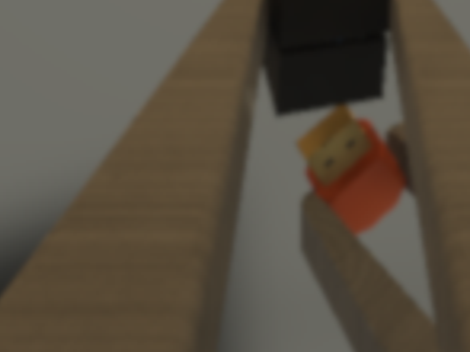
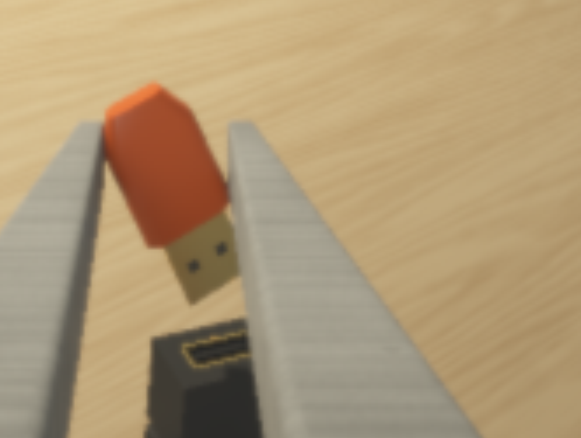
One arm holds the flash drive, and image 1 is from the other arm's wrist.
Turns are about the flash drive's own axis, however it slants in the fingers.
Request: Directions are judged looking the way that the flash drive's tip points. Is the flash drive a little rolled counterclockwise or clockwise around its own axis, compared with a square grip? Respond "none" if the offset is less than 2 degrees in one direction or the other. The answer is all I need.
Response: counterclockwise
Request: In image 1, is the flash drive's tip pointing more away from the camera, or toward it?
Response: toward
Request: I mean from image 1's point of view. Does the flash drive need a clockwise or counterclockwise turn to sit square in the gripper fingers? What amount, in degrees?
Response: counterclockwise, 12 degrees
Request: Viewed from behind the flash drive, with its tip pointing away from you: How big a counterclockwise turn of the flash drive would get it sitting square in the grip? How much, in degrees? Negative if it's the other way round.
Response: -12
